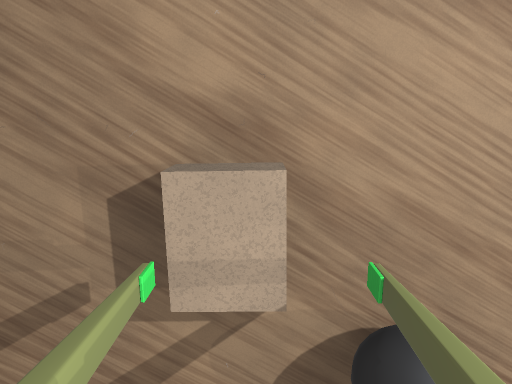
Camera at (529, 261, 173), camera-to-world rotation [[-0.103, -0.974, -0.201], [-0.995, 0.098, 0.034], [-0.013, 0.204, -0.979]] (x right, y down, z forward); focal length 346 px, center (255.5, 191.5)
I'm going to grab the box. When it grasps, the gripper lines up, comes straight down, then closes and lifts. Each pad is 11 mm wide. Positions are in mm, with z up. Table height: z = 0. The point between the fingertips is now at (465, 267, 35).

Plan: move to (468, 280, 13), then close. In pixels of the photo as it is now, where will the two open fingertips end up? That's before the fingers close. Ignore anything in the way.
(141, 250) and (327, 250)

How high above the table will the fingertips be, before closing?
13 mm

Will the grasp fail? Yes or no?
No
